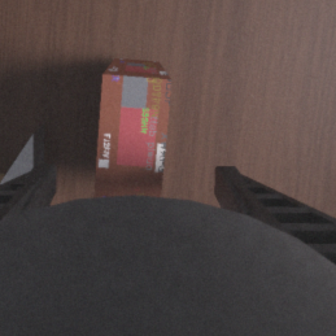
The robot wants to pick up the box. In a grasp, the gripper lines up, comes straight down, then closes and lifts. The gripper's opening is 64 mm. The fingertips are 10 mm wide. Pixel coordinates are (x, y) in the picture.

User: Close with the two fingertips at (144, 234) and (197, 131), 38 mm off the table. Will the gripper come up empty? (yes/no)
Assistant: yes
